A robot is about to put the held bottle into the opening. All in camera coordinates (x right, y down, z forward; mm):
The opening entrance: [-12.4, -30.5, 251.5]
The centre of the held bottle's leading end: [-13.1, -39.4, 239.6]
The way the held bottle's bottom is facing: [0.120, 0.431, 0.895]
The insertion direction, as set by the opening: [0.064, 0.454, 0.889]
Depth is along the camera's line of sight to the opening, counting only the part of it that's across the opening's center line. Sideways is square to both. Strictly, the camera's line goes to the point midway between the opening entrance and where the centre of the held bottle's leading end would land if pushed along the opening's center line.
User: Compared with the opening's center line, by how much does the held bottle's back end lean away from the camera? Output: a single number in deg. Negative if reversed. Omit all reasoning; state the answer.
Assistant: -1

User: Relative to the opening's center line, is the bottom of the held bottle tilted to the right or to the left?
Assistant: Right

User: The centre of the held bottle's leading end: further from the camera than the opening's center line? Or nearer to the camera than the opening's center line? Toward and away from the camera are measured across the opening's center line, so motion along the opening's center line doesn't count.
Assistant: Further

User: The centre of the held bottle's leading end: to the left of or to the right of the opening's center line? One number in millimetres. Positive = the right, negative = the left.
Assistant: 1
